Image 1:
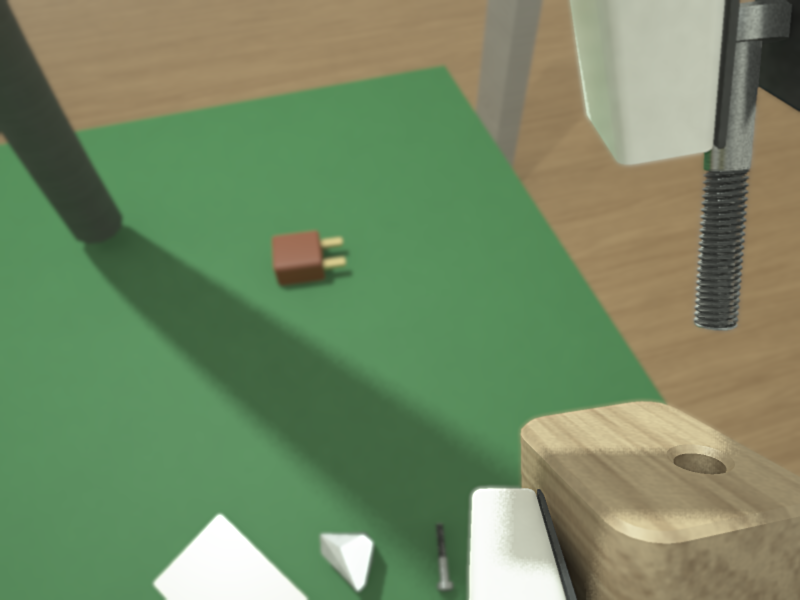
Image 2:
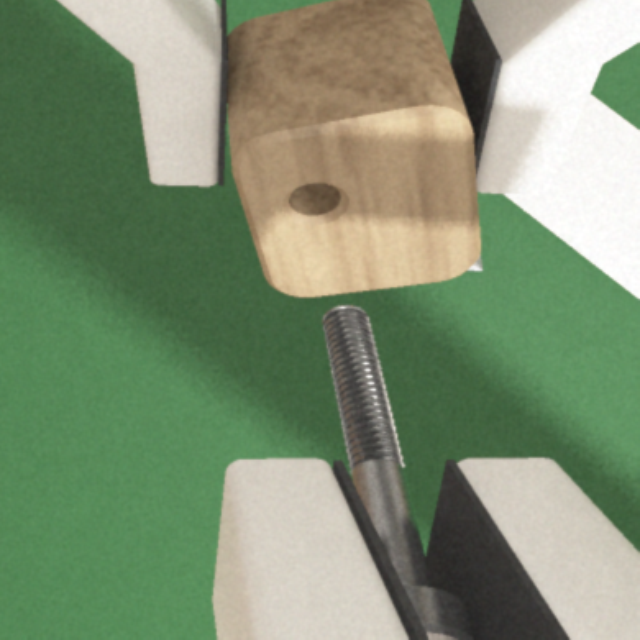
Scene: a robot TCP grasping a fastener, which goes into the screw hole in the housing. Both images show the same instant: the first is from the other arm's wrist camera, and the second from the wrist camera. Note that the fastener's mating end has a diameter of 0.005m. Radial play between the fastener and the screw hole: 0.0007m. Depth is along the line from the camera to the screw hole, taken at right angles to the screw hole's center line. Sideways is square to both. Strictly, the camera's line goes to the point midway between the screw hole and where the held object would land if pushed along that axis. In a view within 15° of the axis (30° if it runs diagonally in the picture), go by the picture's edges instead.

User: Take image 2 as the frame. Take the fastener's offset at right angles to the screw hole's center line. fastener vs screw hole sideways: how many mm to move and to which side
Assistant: 1.2 mm, left
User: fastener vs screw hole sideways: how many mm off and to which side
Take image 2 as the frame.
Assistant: 1.2 mm, right
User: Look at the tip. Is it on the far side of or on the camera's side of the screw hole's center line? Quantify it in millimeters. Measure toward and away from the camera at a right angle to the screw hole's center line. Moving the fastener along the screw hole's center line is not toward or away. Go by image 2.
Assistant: Camera's side, 2.8 mm
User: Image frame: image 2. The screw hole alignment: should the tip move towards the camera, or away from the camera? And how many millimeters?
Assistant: Away, 2.8 mm
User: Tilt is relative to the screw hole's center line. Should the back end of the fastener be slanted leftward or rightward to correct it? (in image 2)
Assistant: It should be slanted leftward.
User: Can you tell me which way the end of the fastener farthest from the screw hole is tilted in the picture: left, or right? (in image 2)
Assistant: Right
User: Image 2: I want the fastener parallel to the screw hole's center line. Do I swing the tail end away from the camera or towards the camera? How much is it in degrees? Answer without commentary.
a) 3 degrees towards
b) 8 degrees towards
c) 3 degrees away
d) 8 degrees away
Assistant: c
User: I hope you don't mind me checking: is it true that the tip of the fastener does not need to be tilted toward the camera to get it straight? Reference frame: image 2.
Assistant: No
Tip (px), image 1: (715, 324)
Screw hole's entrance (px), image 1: (699, 458)
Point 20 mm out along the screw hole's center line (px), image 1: (708, 315)
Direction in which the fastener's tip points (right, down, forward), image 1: [0.08, 0.96, 0.28]
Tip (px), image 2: (344, 318)
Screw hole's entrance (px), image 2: (315, 204)
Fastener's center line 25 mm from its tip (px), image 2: (391, 535)
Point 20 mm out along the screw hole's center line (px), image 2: (336, 336)
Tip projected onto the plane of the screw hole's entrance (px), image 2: (323, 188)
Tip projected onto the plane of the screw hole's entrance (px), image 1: (706, 470)
